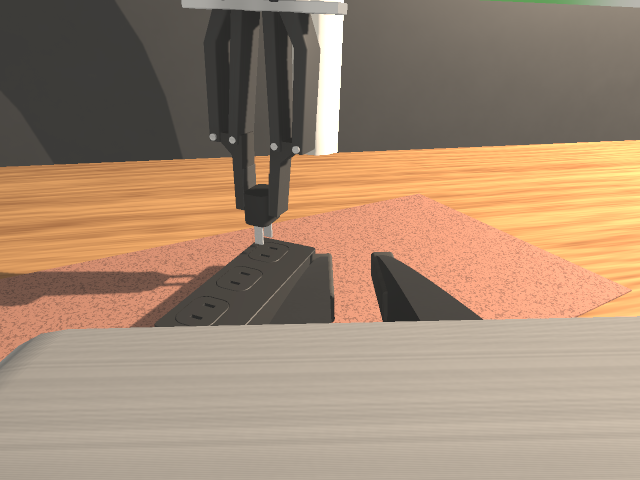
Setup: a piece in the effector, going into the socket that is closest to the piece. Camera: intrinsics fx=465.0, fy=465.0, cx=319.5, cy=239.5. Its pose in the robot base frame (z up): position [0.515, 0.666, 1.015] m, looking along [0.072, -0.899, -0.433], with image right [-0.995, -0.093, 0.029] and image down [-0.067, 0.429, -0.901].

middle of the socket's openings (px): (269, 251)
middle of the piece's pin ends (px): (263, 240)
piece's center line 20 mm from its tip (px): (262, 215)
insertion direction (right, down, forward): [-0.03, 0.90, 0.43]
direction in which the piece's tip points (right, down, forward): [-0.01, 0.89, 0.45]
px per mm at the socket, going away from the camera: 0.6
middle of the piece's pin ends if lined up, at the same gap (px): (268, 243)
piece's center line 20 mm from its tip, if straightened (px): (263, 214)
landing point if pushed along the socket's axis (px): (264, 248)

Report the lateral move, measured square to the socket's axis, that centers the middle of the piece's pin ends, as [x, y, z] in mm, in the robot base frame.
[-4.4, 4.3, 0.0]

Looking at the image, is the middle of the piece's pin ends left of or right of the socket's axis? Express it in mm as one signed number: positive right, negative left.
-3.4

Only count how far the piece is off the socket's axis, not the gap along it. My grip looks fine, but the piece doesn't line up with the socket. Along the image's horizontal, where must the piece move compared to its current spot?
To the right of it.

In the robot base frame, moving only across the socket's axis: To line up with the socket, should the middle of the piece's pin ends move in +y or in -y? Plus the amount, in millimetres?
4.3 mm +y

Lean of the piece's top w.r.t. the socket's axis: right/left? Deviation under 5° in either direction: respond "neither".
neither

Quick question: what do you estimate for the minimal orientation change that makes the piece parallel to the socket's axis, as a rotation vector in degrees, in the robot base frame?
[1, -1, 0]

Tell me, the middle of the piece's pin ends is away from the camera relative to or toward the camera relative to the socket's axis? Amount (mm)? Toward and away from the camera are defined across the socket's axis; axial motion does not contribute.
5.1 mm away

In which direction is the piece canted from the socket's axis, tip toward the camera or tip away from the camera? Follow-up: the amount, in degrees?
0.9° away
